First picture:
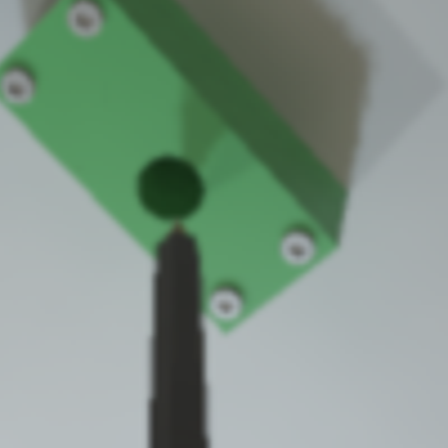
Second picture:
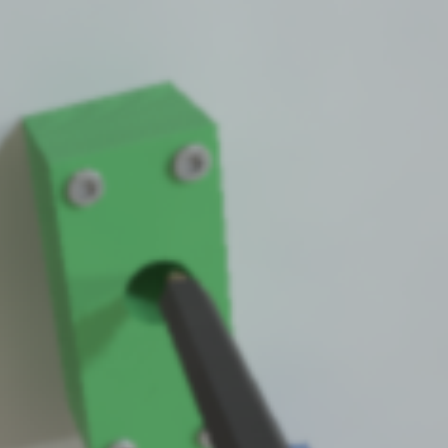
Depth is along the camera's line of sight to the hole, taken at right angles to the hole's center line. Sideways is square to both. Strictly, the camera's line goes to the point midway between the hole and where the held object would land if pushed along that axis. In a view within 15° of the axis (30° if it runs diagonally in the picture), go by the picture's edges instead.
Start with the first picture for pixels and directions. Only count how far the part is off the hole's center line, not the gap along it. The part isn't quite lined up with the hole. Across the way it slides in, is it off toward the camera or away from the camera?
away

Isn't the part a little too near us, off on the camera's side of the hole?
No

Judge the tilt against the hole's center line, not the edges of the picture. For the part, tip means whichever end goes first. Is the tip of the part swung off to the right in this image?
No.

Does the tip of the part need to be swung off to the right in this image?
Yes.

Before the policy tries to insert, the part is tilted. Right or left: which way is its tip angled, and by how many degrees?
Left, 10 degrees

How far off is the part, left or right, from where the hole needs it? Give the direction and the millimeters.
4.3 mm right
